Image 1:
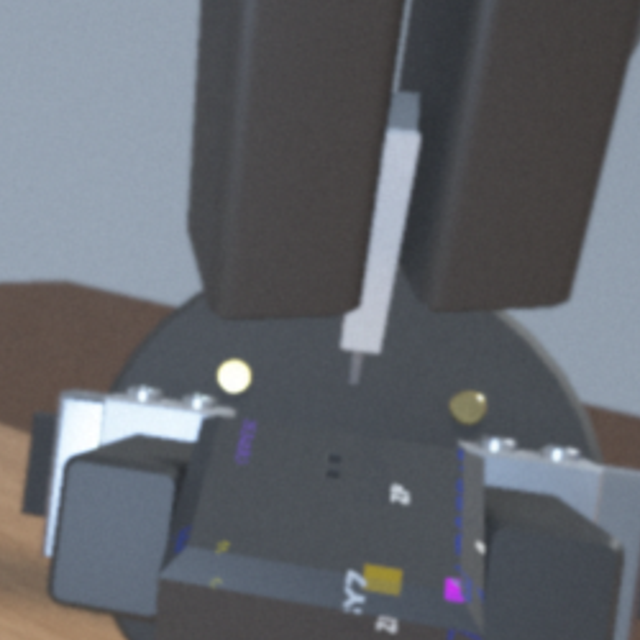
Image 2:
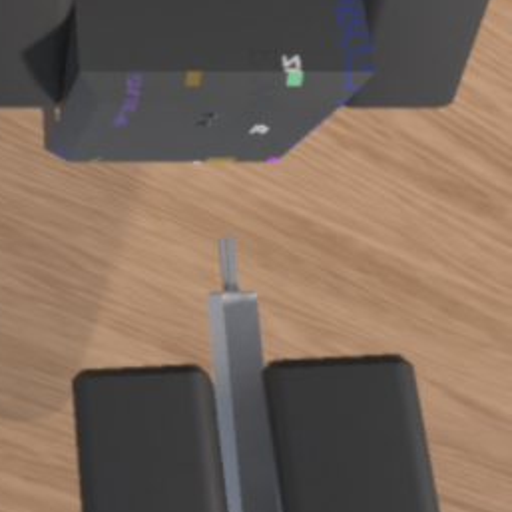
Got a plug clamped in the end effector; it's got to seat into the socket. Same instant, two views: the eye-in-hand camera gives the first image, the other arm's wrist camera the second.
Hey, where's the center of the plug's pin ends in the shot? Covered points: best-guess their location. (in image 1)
[354, 372]
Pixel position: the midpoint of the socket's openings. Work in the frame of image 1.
[333, 465]
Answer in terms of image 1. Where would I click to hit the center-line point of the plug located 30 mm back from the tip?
[397, 125]
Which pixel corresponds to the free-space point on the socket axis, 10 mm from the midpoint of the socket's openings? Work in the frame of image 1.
[342, 389]
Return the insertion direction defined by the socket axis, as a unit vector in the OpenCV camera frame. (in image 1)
[0.05, 0.82, 0.57]
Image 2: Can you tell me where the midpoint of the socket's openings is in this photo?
[206, 120]
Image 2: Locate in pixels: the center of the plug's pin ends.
[225, 237]
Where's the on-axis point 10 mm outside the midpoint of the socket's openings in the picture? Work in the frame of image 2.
[215, 208]
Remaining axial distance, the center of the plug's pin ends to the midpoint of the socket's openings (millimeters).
12.9 mm
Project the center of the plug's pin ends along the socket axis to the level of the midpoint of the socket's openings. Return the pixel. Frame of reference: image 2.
[212, 122]
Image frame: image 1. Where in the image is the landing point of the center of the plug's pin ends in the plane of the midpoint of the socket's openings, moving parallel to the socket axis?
[341, 471]
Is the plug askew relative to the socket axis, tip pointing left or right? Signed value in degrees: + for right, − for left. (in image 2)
1
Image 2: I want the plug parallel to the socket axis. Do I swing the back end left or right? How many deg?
right, 1 deg
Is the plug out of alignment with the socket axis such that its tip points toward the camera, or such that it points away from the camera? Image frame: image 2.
toward
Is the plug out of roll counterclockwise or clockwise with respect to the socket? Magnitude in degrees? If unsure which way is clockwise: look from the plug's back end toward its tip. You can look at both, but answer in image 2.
Unclear from this view: somewhere between 12 deg clockwise and 16 deg counterclockwise. A closer look or another angle would help.
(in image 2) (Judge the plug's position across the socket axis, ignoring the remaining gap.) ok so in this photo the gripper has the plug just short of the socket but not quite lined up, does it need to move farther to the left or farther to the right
farther to the left
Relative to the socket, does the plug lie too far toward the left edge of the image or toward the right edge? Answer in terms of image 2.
It lies too far toward the right edge.
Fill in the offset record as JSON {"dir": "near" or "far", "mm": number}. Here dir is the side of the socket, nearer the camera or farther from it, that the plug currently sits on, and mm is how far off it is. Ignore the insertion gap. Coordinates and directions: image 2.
{"dir": "far", "mm": 1.0}
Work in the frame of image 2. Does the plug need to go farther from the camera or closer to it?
Closer to the camera, by 1.0 mm.
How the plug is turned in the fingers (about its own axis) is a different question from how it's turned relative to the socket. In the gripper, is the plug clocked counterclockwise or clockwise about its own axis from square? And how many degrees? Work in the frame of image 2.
Can't tell exactly from this view: somewhere between 39 deg clockwise and 10 deg clockwise. A closer look or another angle would help.
